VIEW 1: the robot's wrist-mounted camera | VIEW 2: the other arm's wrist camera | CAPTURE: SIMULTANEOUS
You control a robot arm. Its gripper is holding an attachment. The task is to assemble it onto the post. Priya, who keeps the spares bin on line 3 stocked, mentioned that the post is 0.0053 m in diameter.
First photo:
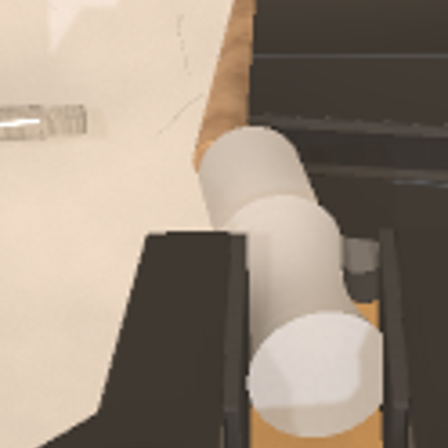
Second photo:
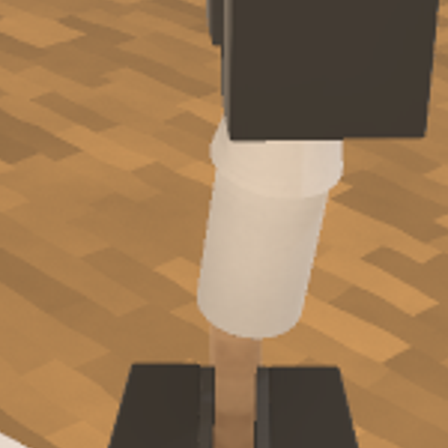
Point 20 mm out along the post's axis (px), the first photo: (191, 272)
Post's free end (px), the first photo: (216, 164)

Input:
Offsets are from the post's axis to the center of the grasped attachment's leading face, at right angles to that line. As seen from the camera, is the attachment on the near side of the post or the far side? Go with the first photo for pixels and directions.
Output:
near
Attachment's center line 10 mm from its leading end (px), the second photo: (263, 226)
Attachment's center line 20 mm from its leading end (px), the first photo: (281, 262)
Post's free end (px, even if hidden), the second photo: (236, 311)
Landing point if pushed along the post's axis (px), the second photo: (248, 328)
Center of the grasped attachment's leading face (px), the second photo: (249, 303)

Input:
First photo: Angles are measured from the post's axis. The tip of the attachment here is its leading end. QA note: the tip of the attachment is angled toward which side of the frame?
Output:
Left

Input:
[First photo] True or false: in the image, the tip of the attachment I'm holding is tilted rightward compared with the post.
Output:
False

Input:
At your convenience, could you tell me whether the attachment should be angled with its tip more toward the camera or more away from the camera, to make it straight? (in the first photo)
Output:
Toward

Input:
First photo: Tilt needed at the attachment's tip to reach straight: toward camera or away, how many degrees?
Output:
Toward, 9°
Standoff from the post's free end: 2.8 mm
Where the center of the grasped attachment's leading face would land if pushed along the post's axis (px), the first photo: (252, 157)
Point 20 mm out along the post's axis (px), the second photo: (239, 129)
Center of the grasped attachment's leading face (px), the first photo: (249, 171)
